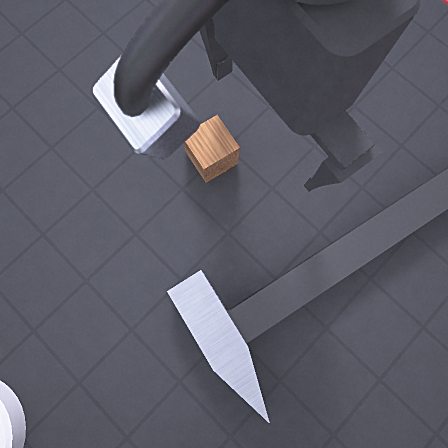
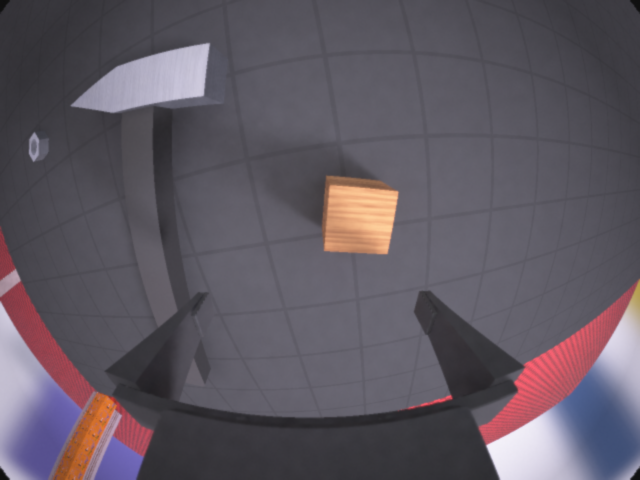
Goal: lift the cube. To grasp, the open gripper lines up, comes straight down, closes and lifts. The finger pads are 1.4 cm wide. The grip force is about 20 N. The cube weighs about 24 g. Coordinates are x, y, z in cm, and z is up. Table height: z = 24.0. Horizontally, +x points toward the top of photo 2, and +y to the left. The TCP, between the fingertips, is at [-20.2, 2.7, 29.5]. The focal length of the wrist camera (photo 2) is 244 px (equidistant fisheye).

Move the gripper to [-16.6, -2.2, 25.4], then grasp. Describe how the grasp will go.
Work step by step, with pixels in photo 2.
Open fingertips: [308, 209] and [466, 212]
Their height above the table: 1.4 cm
Way in: clear.
The fingers overlap it by 2.0 cm from their tips.
Width at the pads: 3.3 cm
Once gripped, the pads press on it head-on.
Weight: about 24 g
Center of mass: [355, 212], 0.1 cm horizontally from the middle of where it's gripped
The pads can hold that.
Answer: It's held firmly, and lifts cleanly.
